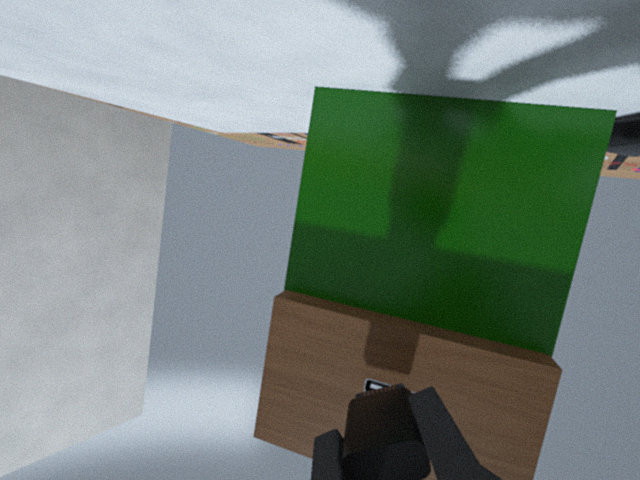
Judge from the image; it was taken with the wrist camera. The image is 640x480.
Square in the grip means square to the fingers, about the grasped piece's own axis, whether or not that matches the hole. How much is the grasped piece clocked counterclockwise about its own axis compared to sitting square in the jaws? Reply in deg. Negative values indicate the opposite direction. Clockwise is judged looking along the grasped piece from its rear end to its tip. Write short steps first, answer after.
Across its tip, its midline runs from (356, 400) to (405, 388)
Square in the fingers, that would run from (358, 404) to (403, 384)
So it's rolled about 11° clockwise
=> -11
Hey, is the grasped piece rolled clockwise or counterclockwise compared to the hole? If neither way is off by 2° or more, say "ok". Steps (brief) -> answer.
Across its tip, its midline runs from (356, 400) to (405, 388)
Matched to the hole, that would run from (356, 388) to (406, 400)
So it's rolled about 27° counterclockwise
=> Counterclockwise
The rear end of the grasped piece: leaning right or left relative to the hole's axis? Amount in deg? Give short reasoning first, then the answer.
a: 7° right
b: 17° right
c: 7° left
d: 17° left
Tip at (380, 394)
30 mm back along its center line: (383, 437)
If it were straight, that would be at (368, 444)
The difference has a component of 13.2 px right
At about 3.54 px/mm, that's 13.2 / 3.54 = 3.7 mm
Its rear end leans asin(3.7 / 30) = 7° that way, so its tip points left
=> a
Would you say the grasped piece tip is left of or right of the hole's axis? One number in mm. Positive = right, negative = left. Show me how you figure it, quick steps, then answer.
Tip at (380, 394), hole at (389, 392)
Gap along the axis ≈ 4.1 mm
Pushed straight in, it lands at (382, 389)
Its miss has a component of 8.3 px left
Scale that way ≈ 2.69 px/mm
Offset = 8.3 / 2.69 = 3.1 mm
=> -3.1
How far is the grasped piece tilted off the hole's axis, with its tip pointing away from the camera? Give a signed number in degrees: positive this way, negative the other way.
7
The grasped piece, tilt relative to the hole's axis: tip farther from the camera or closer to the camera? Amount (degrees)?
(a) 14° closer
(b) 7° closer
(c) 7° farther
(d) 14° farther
c
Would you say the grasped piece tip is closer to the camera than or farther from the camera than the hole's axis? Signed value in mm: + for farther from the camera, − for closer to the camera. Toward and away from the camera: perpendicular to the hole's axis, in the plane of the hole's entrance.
-0.2
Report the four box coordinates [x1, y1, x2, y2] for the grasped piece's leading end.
[354, 382, 407, 406]
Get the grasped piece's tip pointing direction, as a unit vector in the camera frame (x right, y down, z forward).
[0.14, 0.00, 0.99]
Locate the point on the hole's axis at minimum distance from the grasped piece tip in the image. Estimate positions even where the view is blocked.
(388, 397)
